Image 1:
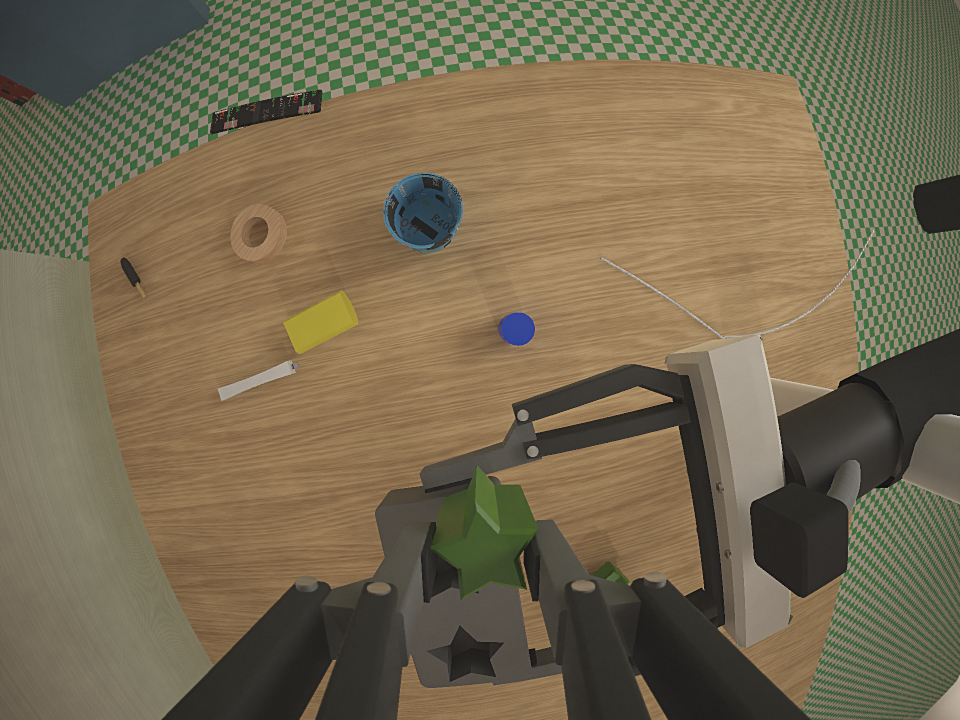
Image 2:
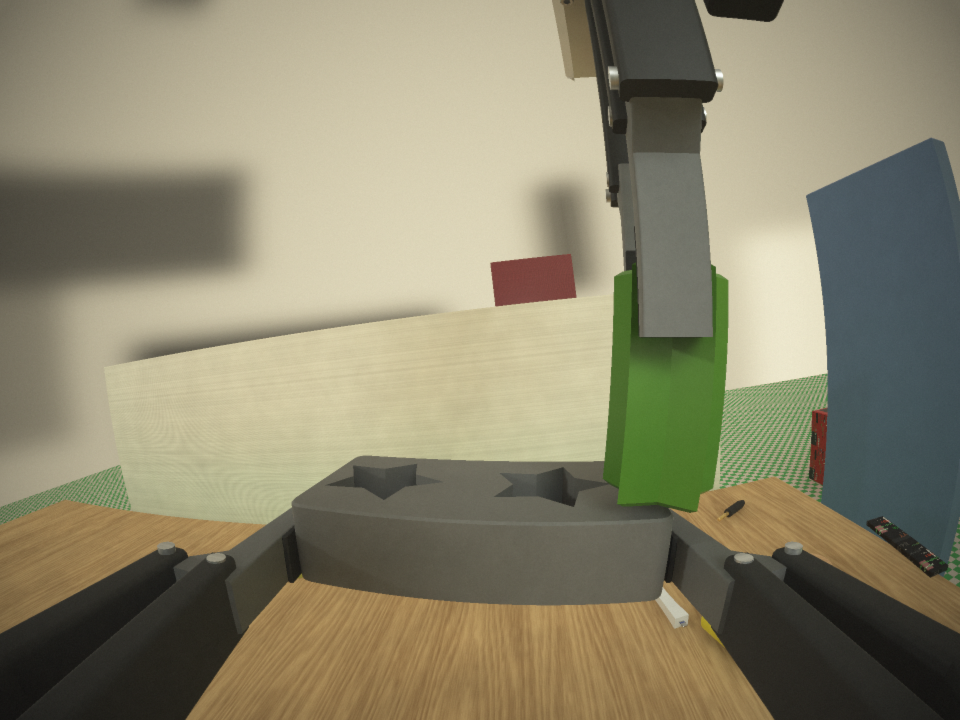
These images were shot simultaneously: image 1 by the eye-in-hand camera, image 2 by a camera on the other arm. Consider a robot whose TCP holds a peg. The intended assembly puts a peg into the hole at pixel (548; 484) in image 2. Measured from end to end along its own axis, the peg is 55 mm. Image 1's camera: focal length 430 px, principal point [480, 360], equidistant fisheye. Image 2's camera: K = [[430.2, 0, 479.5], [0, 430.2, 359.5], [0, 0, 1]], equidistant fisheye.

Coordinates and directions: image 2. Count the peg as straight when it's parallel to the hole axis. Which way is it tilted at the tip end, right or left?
left
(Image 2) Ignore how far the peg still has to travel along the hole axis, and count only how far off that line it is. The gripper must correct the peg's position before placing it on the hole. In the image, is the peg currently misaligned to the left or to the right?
To the right
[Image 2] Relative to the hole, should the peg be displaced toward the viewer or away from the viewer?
Away from the viewer
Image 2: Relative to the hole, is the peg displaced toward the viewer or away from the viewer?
Toward the viewer
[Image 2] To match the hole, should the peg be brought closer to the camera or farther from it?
Farther
